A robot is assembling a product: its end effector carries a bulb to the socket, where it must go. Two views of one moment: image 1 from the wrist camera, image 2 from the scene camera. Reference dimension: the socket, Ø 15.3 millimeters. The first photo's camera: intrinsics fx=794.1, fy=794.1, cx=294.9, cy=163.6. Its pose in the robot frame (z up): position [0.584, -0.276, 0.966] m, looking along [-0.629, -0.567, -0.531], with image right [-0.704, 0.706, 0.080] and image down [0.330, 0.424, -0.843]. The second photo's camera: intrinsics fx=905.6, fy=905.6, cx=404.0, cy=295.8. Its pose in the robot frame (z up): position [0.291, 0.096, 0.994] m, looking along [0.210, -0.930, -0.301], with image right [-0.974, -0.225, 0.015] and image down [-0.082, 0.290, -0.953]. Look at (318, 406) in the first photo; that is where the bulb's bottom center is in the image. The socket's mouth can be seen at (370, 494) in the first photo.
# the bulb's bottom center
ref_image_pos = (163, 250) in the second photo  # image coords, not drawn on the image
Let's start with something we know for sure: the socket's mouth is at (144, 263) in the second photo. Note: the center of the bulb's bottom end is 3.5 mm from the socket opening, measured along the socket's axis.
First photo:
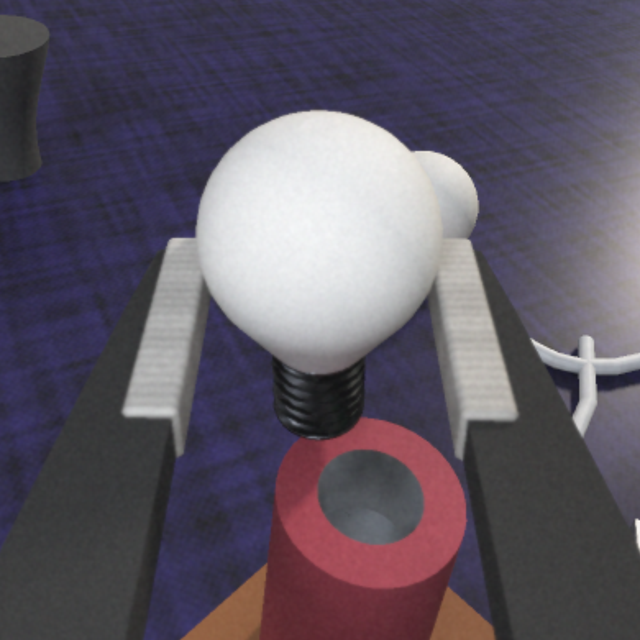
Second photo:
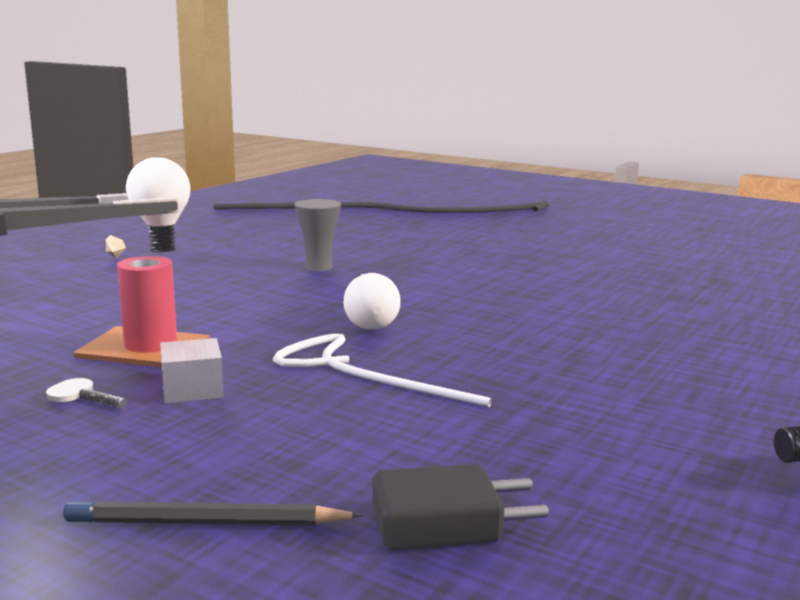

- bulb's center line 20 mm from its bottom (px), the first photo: (318, 305)
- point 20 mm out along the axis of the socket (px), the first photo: (391, 397)
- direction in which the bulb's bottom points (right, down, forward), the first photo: [0.02, 0.86, 0.52]
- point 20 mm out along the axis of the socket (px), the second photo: (141, 225)
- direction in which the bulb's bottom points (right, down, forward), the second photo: [0.02, 0.98, 0.21]
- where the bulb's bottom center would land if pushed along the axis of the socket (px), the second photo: (163, 256)
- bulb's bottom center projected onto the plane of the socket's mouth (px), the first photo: (316, 421)
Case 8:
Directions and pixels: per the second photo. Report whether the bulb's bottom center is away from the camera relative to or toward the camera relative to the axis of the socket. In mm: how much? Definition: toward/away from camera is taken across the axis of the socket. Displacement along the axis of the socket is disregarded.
away, 10.5 mm
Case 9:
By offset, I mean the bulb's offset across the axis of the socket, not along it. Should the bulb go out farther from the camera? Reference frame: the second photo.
No
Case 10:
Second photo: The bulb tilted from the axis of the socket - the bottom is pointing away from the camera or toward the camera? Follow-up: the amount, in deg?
toward, 5.6°
